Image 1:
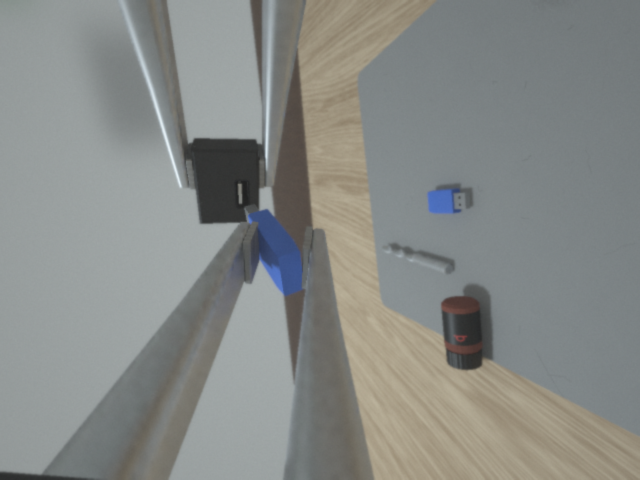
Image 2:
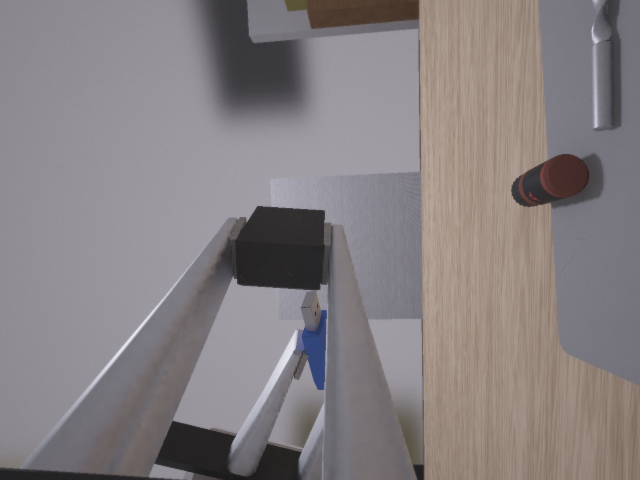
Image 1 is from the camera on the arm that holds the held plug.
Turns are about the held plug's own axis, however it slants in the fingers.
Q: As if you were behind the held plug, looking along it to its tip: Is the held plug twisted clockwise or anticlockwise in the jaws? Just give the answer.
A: Anticlockwise
